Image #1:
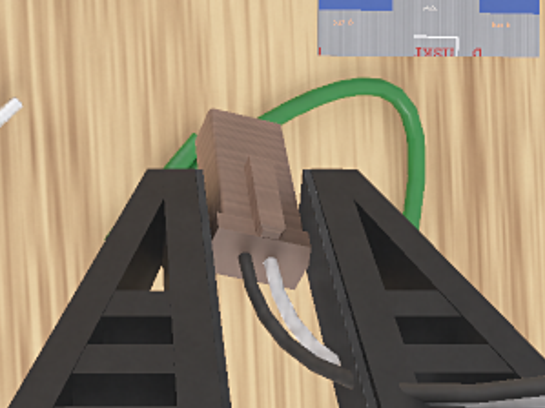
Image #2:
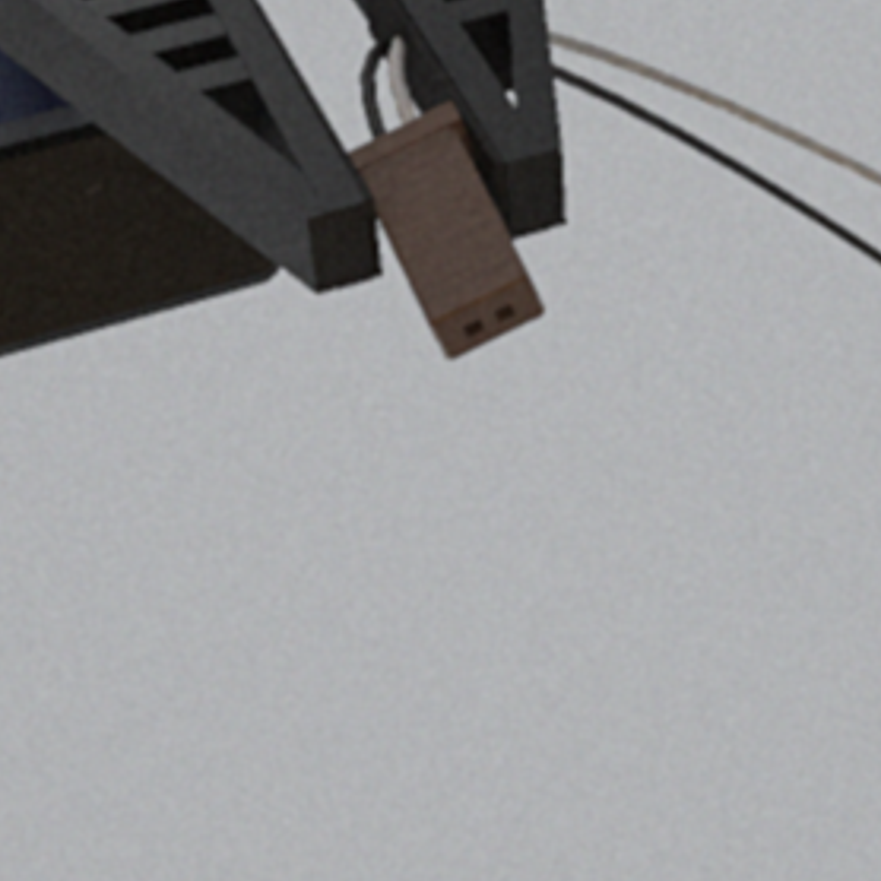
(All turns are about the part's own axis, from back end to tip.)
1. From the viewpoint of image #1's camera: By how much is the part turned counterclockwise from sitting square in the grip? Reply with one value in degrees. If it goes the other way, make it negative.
-17
